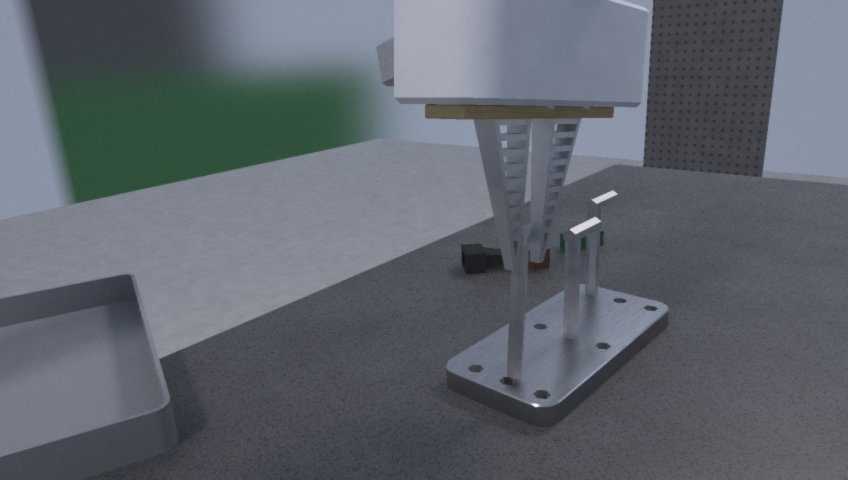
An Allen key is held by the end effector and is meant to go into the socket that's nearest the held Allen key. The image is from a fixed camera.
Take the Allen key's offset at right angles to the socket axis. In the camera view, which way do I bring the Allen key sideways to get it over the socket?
To the left
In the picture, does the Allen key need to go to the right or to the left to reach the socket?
It needs to go to the left.
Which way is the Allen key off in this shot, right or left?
It's off to the right.
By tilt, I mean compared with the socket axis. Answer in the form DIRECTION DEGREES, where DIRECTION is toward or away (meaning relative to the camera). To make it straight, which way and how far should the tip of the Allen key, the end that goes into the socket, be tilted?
away 6
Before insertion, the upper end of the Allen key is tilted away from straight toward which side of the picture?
Right
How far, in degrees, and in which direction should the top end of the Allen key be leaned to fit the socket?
3° to the left
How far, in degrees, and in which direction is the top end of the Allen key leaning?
3° to the right
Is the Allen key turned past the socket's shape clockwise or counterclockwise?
counterclockwise
